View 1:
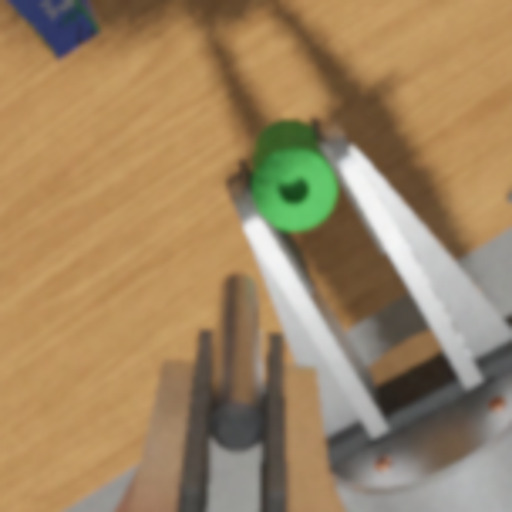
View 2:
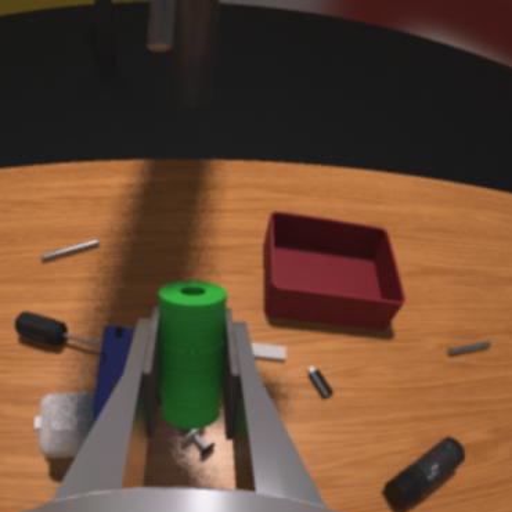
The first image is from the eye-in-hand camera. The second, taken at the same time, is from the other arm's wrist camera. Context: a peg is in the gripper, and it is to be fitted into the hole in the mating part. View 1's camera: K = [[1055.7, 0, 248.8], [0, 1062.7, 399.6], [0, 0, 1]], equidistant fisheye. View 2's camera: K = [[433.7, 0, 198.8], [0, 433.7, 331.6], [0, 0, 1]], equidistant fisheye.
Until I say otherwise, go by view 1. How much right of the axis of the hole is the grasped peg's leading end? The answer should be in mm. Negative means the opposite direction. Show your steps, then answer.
Tip at (238, 289), hole at (294, 190)
Gap along the axis ≈ 67.5 mm
Pushed straight in, it lands at (244, 194)
Its miss has a component of 49.6 px left
Scale that way ≈ 4.36 px/mm
Offset = 49.6 / 4.36 = 11.4 mm
So: -11.4
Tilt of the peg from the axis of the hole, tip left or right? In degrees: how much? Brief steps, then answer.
Tip at (238, 289)
50 mm back along its center line: (237, 406)
If it were straight, that would be at (229, 419)
The difference has a component of 7.9 px right
At about 7.98 px/mm, that's 7.9 / 7.98 = 1.0 mm
Its rear end leans asin(1.0 / 50) = 1° that way, so its tip points left
So: left, 1 deg
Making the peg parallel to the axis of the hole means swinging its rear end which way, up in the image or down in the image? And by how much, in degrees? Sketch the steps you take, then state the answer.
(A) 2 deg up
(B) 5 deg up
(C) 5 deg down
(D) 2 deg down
Tip at (238, 289)
50 mm back along its center line: (237, 406)
If it were straight, that would be at (229, 419)
The difference has a component of 12.8 px up in the image
At about 7.26 px/mm, that's 12.8 / 7.26 = 1.8 mm
Its rear end leans asin(1.8 / 50) = 2° that way, so its tip points down in the image
So: D
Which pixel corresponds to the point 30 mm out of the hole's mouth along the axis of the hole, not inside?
(298, 224)
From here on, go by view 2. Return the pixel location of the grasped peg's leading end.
(159, 50)
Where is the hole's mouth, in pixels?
(192, 291)
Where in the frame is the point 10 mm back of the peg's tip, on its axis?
(161, 16)
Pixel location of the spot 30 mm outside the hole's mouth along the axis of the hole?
(195, 185)
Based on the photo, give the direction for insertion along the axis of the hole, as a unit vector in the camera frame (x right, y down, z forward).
[-0.02, 0.90, 0.43]
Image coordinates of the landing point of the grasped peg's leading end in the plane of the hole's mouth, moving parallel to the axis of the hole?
(157, 284)
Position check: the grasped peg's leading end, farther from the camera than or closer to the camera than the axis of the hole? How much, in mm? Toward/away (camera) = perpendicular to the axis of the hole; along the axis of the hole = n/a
farther, 5.3 mm
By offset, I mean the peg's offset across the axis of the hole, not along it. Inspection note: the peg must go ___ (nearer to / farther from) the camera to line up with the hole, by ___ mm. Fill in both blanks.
Nearer to, 5.3 mm
